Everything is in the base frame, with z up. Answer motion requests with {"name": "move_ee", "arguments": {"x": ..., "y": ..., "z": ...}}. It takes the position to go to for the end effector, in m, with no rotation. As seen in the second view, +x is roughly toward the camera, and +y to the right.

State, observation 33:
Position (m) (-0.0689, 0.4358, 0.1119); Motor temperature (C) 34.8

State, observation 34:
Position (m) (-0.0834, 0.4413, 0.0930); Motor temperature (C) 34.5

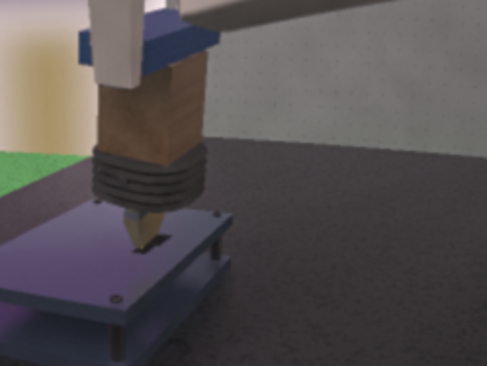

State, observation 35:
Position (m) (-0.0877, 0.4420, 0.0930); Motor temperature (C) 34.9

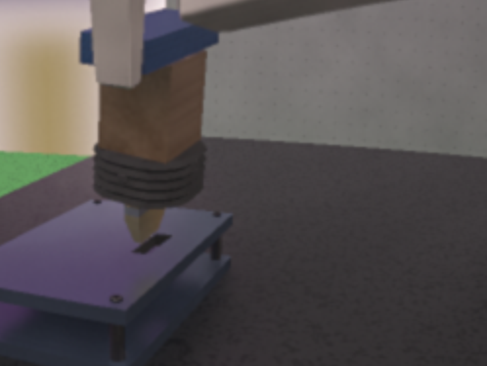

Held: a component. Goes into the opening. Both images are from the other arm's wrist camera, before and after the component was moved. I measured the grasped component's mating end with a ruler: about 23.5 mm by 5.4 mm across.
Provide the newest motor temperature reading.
34.9 C
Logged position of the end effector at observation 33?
(-0.0689, 0.4358, 0.1119)
